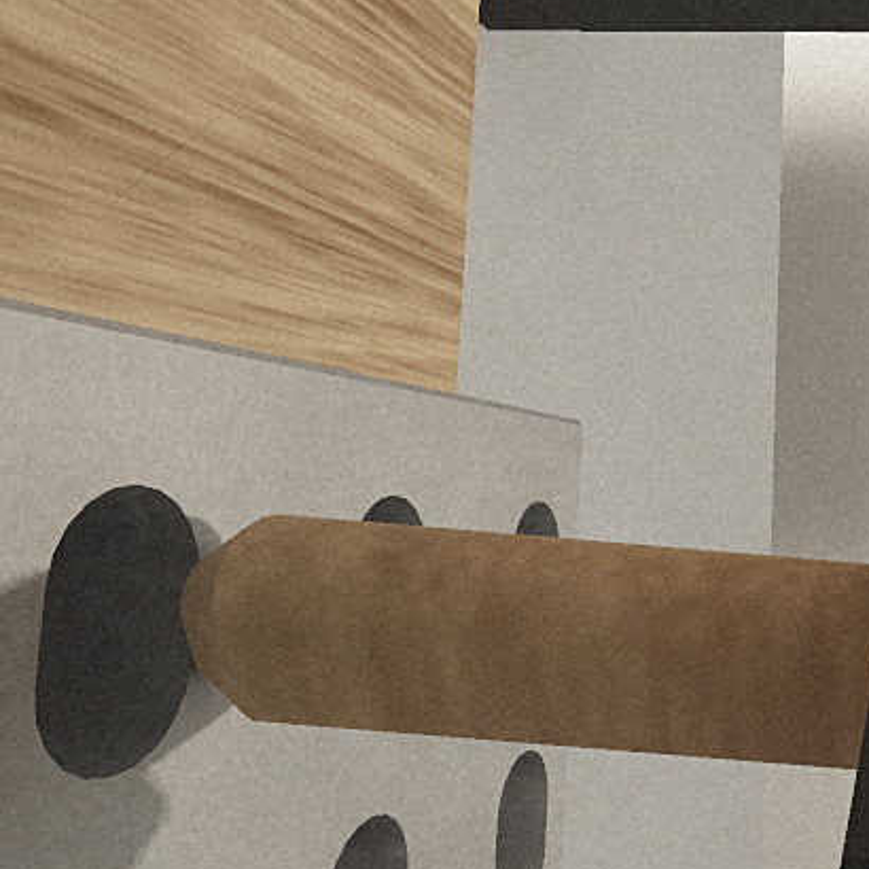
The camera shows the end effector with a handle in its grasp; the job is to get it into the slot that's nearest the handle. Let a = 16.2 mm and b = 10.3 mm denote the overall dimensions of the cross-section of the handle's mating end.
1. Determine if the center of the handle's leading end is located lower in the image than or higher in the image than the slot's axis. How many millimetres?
Higher, 1 mm
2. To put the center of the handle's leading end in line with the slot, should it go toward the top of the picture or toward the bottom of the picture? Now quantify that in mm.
Down, 1 mm
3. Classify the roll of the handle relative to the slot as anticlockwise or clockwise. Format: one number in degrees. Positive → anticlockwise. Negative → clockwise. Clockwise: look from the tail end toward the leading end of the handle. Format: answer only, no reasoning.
+33
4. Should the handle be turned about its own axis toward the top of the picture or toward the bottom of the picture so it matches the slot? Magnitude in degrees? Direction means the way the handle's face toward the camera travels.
Up, 33 degrees
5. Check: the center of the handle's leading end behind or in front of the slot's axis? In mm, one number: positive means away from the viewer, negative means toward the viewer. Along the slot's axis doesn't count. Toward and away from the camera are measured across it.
+8
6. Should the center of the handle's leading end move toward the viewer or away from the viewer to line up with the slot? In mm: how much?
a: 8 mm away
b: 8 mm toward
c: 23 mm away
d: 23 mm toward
b
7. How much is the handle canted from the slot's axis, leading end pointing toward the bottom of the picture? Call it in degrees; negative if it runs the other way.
-5
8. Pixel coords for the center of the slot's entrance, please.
(123, 628)
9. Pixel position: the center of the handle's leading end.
(217, 614)
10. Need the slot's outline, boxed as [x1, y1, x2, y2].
[34, 486, 198, 778]
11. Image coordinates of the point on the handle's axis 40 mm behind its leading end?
(761, 658)
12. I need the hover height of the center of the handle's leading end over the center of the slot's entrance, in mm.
1 mm
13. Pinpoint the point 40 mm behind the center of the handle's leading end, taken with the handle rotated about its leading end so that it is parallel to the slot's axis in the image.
(764, 610)
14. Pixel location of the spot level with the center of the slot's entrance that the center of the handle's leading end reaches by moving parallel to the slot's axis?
(209, 614)
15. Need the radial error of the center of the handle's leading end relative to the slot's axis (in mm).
8 mm
